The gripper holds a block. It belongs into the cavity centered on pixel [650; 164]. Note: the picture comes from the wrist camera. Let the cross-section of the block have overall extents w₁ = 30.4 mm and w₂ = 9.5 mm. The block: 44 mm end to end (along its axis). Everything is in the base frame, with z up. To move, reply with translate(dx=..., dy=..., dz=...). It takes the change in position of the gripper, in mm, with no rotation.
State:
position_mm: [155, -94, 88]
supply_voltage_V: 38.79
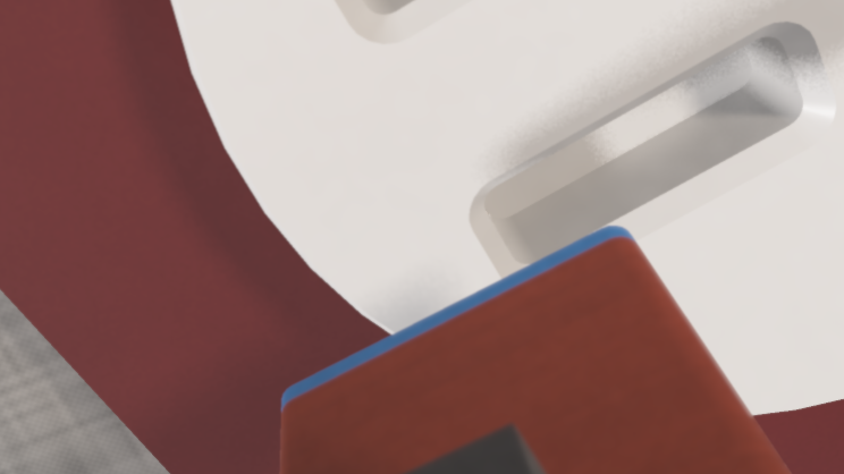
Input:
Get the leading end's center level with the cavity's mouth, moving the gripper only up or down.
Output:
translate(dx=0, dy=0, dz=-19)
